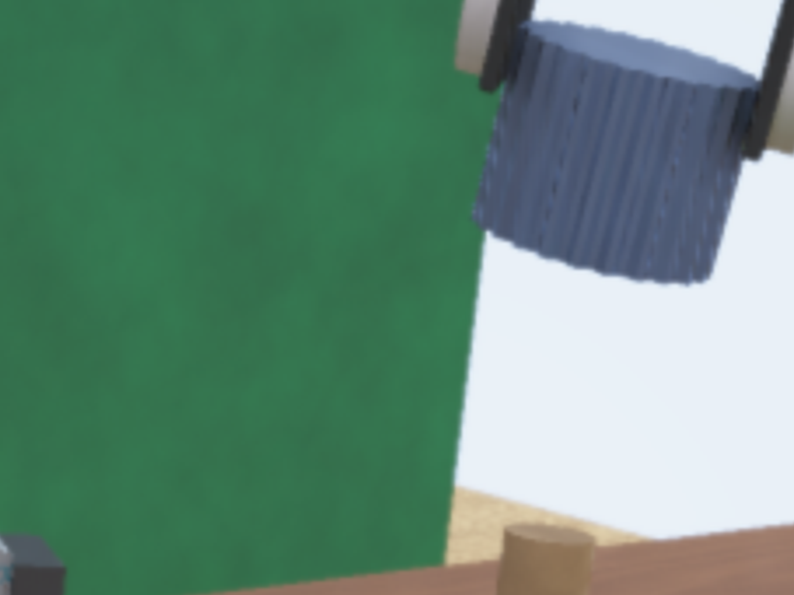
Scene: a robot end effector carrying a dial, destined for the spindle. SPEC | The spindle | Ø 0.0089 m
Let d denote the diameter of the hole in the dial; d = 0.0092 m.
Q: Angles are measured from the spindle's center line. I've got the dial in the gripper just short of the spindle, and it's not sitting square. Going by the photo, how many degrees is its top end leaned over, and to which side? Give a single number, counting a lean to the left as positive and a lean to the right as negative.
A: -7°
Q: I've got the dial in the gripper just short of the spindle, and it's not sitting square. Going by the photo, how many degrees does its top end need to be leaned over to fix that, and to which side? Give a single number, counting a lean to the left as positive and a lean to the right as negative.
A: 7°
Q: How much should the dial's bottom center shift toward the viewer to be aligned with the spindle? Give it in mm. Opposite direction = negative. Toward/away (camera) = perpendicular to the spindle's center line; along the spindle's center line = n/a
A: -2
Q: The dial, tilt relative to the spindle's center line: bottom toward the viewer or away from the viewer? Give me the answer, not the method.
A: away
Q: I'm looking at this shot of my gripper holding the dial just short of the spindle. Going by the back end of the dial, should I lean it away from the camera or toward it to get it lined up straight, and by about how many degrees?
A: Away from the camera, 7°
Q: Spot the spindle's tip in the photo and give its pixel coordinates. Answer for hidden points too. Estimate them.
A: [550, 533]
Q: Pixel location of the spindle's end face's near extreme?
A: [549, 542]
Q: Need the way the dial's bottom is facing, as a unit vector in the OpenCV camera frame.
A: [-0.23, 0.90, 0.36]
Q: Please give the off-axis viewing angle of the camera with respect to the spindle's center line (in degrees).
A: 79
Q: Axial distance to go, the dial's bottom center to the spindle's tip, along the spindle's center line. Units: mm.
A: 28 mm
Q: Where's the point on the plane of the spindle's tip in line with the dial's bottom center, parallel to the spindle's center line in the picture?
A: [552, 536]
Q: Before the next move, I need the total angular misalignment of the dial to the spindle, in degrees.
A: 10
